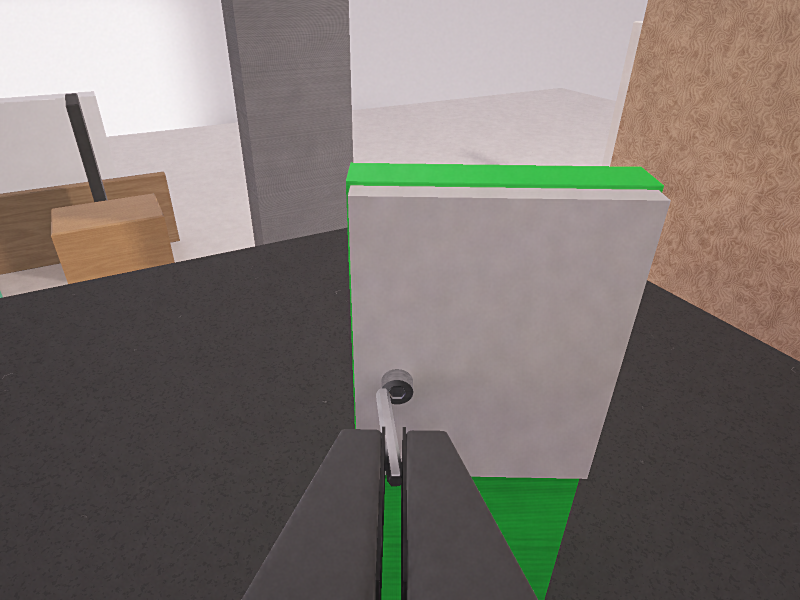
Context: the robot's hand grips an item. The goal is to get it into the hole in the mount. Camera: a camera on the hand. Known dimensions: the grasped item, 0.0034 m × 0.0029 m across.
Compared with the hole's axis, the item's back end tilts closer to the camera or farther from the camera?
closer
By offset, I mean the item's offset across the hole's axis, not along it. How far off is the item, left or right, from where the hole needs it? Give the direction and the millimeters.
3.6 mm left
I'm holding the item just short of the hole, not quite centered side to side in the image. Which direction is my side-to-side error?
Leftward.
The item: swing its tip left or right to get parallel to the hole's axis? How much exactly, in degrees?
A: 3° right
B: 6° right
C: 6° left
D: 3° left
B
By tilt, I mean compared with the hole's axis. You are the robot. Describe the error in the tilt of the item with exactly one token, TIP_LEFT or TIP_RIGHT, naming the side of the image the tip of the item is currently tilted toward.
TIP_LEFT
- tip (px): (382, 393)
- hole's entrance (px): (397, 392)
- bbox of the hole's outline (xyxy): [389, 386, 405, 398]
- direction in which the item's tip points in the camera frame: [-0.10, -0.39, 0.92]
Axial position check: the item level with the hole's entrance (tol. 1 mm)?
yes
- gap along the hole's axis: 0.0004 m
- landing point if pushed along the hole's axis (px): (382, 392)
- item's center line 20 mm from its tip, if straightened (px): (379, 456)
